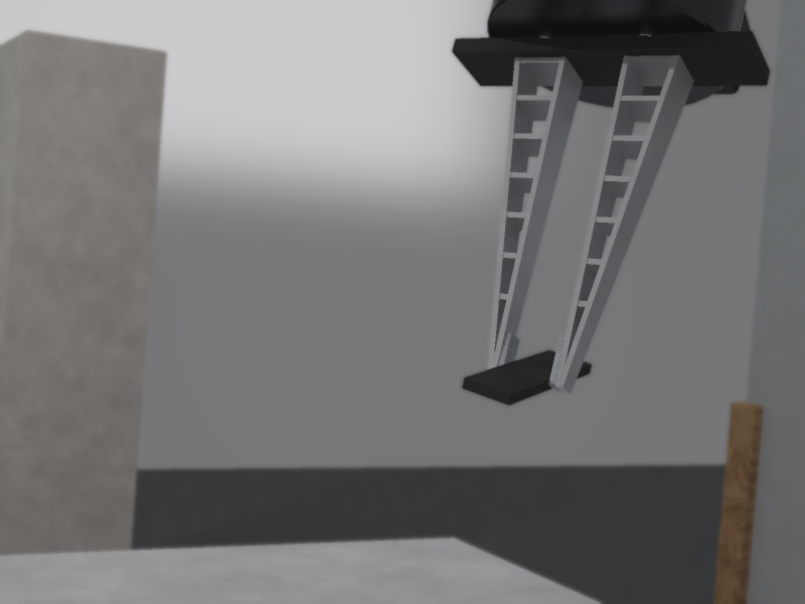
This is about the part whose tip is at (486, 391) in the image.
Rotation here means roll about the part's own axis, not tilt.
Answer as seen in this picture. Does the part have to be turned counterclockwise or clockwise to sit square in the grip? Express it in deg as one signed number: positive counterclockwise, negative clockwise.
+11.5
